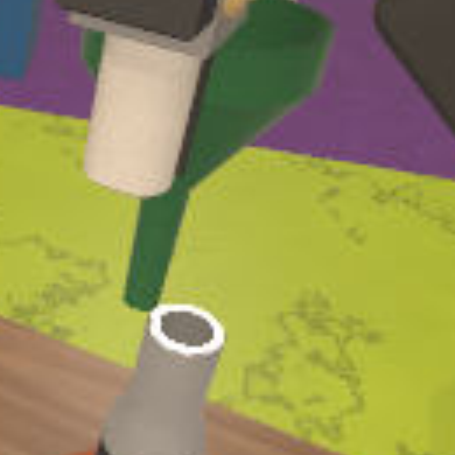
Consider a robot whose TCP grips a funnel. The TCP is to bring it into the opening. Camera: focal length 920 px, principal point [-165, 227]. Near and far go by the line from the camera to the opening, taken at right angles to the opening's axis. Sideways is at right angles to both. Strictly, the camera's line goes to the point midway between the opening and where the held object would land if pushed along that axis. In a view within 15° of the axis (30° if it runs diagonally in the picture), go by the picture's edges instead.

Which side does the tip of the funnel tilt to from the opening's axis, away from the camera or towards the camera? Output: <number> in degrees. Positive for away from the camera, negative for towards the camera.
-6.7
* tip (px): [140, 301]
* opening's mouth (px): [186, 327]
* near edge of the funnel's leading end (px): [137, 309]
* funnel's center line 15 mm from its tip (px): [153, 243]
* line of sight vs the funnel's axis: 57.8°
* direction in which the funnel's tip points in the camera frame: [-0.02, 0.86, 0.50]
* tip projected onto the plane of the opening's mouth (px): [138, 309]
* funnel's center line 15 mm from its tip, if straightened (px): [153, 248]
